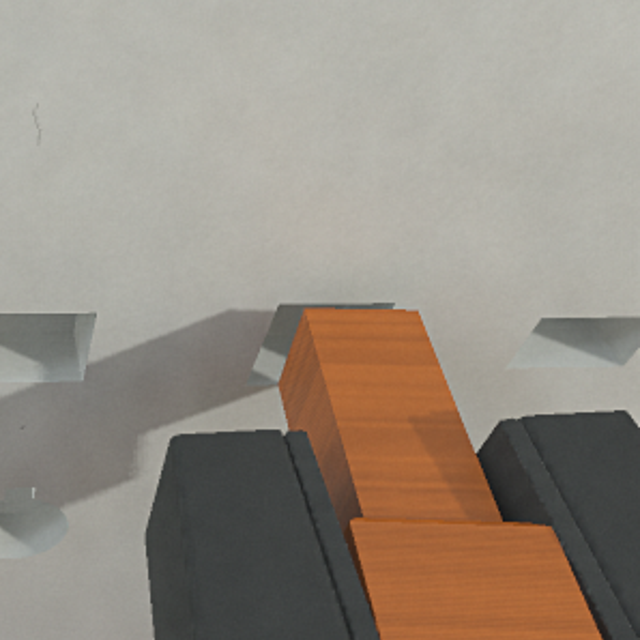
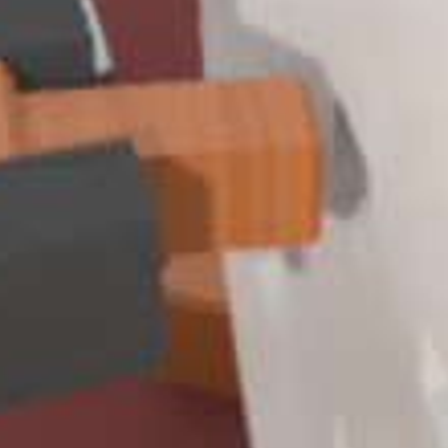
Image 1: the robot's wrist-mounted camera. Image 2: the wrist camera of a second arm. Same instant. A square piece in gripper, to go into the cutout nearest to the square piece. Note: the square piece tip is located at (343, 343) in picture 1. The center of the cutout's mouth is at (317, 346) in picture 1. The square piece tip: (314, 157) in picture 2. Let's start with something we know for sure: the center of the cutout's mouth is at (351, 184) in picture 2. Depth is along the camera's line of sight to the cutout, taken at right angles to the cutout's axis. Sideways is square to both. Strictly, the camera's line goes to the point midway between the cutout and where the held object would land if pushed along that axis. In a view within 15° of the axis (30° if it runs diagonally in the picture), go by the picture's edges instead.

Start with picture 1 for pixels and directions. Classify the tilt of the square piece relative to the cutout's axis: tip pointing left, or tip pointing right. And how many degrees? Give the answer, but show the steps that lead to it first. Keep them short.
Tip at (343, 343)
20 mm back along its center line: (398, 520)
If it were straight, that would be at (423, 521)
The difference has a component of 22.5 px left
At about 13.69 px/mm, that's 22.5 / 13.69 = 1.6 mm
Its back end leans asin(1.6 / 20) = 5° that way, so its tip points right
Answer: right, 5°
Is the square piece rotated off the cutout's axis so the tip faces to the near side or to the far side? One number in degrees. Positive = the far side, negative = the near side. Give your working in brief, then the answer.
Tip at (343, 343)
20 mm back along its center line: (398, 520)
If it were straight, that would be at (423, 521)
The difference has a component of 7.8 px to the near side
At about 6.23 px/mm, that's 7.8 / 6.23 = 1.3 mm
Its back end leans asin(1.3 / 20) = 4° that way, so its tip points to the far side
Answer: +4
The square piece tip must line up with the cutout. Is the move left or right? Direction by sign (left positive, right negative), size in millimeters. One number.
+2.2
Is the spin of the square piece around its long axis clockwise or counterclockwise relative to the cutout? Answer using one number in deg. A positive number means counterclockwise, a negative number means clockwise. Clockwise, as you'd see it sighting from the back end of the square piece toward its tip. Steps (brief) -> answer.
Across its tip, its midline runs from (296, 342) to (389, 344)
Matched to the cutout, that would run from (297, 340) to (388, 346)
So it's rolled about 4° counterclockwise
Answer: +4
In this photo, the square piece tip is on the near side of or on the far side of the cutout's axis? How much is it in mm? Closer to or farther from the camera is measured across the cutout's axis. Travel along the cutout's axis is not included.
near side, 2.8 mm
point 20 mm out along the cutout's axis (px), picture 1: (388, 513)
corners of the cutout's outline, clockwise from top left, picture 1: (278, 304), (395, 303), (351, 383), (245, 385)
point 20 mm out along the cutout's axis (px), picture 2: (113, 220)
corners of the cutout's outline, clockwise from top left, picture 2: (335, 88), (371, 173), (368, 282), (333, 195)
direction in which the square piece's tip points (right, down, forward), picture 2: [0.99, -0.06, 0.10]
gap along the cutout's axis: 3.2 mm
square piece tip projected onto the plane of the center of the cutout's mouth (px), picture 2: (353, 152)
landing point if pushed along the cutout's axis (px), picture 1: (332, 319)
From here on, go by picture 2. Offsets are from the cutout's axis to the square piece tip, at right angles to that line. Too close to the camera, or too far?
Too close.
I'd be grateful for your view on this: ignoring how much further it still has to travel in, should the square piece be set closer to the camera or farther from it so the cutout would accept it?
farther
